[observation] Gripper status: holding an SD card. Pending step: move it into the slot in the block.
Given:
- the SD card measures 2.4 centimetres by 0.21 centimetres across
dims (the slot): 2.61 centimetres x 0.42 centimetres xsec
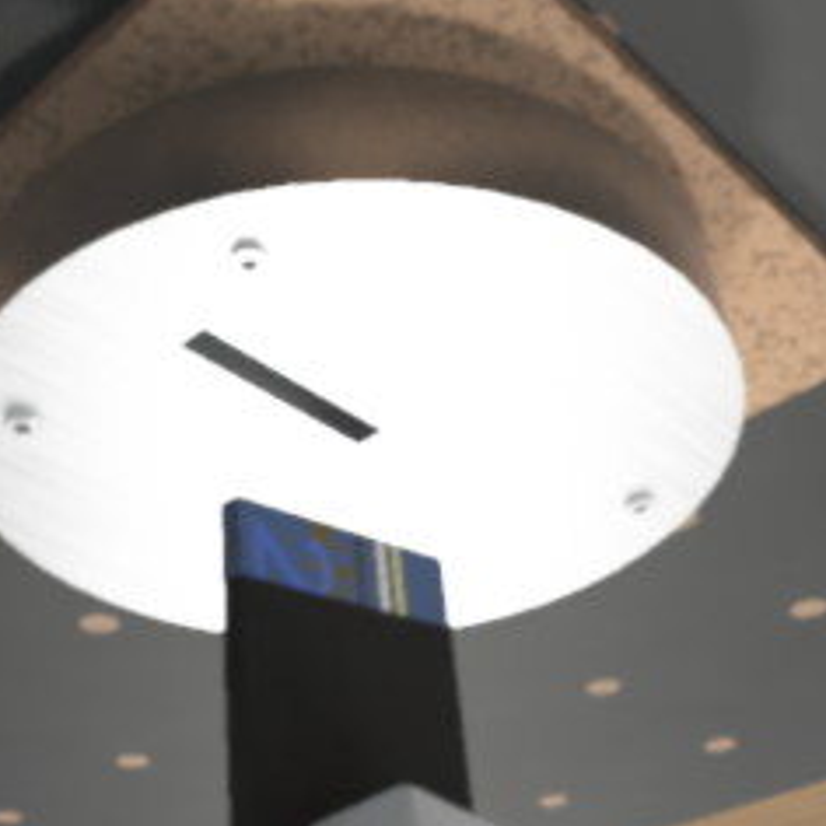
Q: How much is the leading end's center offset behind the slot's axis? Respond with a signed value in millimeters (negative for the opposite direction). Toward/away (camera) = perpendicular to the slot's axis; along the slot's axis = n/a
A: -16

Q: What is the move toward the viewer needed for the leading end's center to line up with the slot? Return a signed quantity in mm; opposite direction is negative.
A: -16

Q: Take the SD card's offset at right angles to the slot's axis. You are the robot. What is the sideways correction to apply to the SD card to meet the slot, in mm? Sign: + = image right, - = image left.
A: -4 mm

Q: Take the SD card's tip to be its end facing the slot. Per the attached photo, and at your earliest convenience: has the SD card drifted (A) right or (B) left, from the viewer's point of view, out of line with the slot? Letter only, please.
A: A

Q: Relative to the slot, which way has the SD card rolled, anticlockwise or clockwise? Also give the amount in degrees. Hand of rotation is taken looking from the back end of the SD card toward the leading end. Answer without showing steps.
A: 0 degrees

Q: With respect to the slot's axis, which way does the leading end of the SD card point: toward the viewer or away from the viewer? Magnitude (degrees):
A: 9 degrees toward

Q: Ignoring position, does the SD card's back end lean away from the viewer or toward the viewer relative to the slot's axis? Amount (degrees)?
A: 9 degrees away
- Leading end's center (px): (338, 530)
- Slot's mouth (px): (286, 390)
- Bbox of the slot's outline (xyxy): [175, 325, 386, 446]
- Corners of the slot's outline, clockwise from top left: (175, 345), (203, 325), (386, 430), (358, 446)
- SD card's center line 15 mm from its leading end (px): (353, 716)
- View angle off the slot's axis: 53 degrees
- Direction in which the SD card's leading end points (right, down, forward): [-0.08, -0.86, 0.50]
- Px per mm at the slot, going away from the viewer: 5.8
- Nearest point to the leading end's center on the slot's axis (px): (288, 622)
